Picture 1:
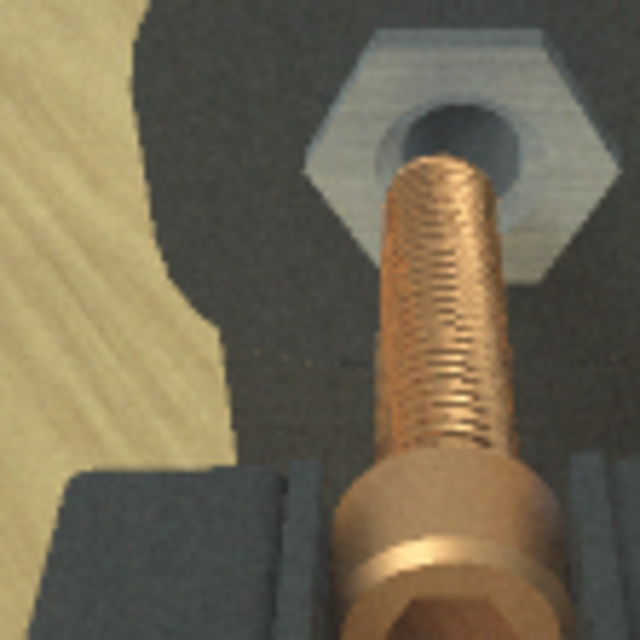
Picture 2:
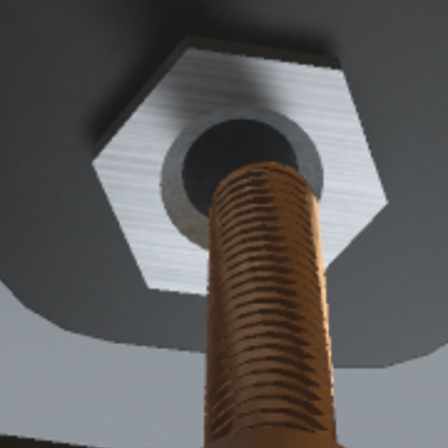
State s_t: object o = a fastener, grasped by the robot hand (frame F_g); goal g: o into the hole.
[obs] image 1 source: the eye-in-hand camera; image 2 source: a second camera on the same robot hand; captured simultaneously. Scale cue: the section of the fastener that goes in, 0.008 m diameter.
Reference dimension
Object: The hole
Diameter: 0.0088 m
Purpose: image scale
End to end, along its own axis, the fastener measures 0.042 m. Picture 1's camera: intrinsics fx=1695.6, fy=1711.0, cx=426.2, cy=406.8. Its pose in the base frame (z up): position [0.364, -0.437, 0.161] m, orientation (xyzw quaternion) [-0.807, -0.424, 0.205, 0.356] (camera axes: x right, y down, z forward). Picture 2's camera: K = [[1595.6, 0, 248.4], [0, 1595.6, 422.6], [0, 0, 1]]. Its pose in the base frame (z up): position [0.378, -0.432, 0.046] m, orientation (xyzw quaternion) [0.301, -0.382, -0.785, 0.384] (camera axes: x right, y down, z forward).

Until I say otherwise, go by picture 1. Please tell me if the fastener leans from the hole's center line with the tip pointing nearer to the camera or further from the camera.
Further
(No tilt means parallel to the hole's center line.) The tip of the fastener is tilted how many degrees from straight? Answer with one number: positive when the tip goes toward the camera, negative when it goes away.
-5°
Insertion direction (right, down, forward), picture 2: [-0.08, -0.55, 0.83]
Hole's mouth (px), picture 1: (461, 170)
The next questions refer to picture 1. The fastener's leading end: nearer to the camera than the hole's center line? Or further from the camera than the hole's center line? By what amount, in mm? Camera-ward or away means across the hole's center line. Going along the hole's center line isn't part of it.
0.2 mm further
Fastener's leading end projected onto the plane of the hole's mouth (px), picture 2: (259, 184)
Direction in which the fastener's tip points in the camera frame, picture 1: [-0.01, -0.60, 0.80]
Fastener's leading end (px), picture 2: (264, 207)
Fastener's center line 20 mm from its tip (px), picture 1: (444, 375)
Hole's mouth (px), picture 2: (242, 183)
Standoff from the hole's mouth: 3.9 mm
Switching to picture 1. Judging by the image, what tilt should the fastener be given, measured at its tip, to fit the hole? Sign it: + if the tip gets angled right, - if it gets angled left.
3°
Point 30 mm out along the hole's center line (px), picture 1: (442, 466)
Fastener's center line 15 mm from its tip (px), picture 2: (267, 321)
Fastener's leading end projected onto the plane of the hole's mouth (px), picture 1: (442, 171)
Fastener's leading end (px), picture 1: (440, 203)
